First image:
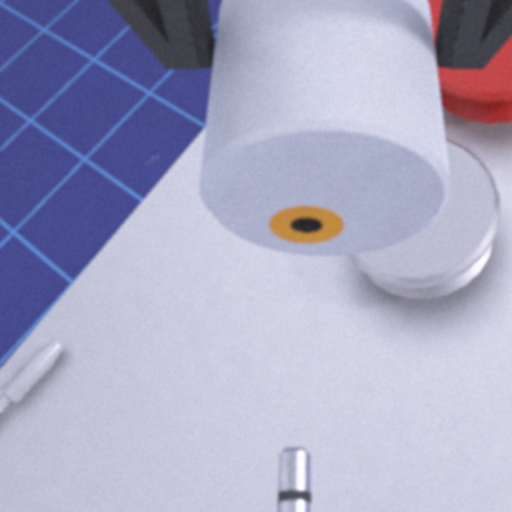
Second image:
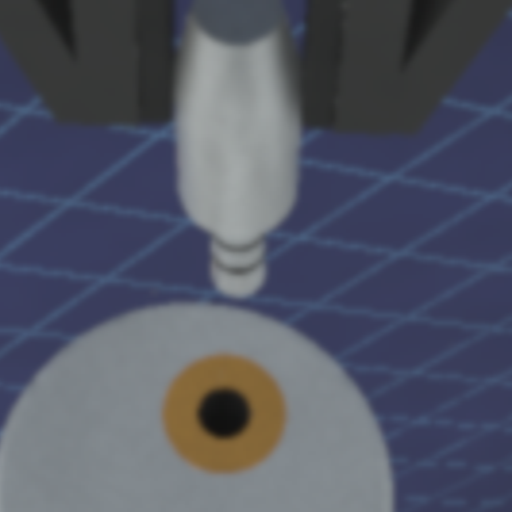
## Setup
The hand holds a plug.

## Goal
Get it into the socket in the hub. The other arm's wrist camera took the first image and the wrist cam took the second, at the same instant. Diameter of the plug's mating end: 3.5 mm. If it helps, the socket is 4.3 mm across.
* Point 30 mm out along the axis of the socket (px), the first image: (302, 482)
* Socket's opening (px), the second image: (224, 413)
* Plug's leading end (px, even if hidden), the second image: (238, 275)
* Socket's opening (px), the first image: (306, 225)
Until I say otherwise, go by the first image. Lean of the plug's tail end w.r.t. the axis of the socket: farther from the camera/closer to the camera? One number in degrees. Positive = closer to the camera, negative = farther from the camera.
-2.0
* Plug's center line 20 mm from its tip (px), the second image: (237, 139)
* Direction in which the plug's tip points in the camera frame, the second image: [0.01, 0.50, 0.87]
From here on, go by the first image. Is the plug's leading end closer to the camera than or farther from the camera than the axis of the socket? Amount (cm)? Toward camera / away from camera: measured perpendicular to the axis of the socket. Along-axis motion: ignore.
0.14 cm farther
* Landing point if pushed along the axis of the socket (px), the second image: (236, 396)
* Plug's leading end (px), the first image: (294, 449)
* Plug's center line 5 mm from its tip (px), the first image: (294, 501)
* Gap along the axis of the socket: 2.64 cm
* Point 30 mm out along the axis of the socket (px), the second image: (224, 274)
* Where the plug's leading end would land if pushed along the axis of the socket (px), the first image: (299, 230)
